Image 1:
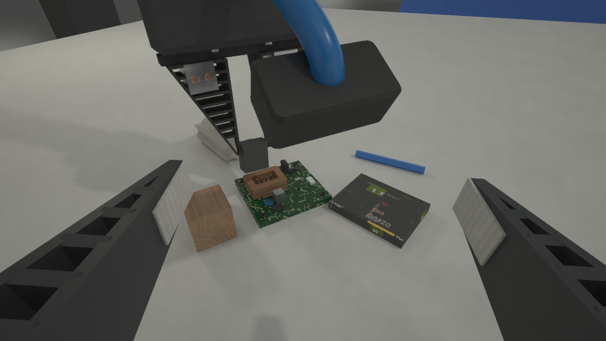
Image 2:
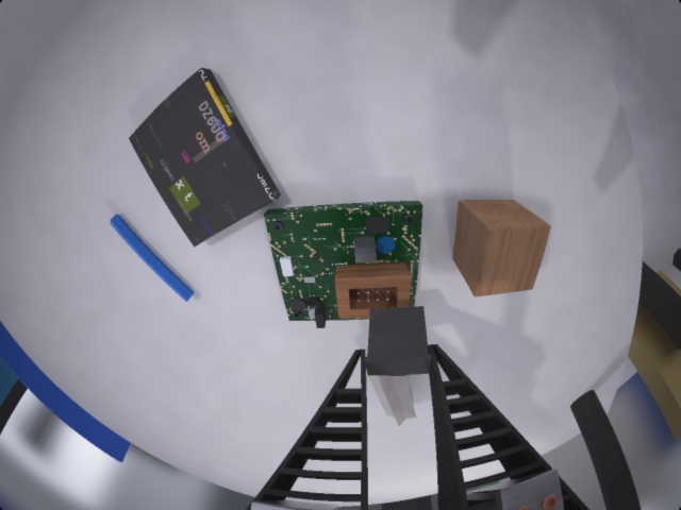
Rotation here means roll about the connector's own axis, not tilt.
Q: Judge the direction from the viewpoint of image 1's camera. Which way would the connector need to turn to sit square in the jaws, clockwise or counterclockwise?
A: clockwise
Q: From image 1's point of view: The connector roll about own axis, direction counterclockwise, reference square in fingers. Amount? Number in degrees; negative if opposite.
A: +6
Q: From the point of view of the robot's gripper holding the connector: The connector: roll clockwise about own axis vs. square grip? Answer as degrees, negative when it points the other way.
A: -6
